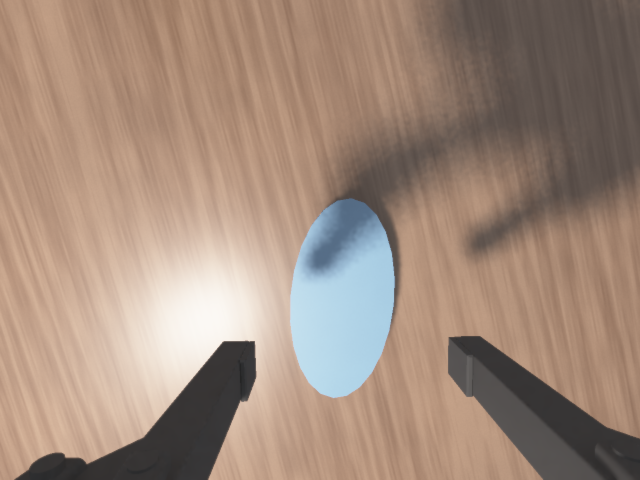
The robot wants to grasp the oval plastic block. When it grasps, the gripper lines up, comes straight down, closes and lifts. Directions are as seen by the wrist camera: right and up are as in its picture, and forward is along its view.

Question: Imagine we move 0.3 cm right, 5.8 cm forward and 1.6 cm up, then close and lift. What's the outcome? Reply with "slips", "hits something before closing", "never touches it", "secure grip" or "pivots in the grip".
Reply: never touches it

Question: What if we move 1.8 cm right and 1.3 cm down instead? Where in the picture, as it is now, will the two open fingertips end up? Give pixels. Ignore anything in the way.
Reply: (310, 397) and (501, 393)

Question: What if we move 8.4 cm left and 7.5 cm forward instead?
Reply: (128, 311) and (243, 309)

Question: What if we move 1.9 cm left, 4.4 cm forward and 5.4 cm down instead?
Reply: (233, 444) and (371, 441)

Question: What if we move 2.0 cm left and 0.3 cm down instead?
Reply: (195, 368) and (386, 364)
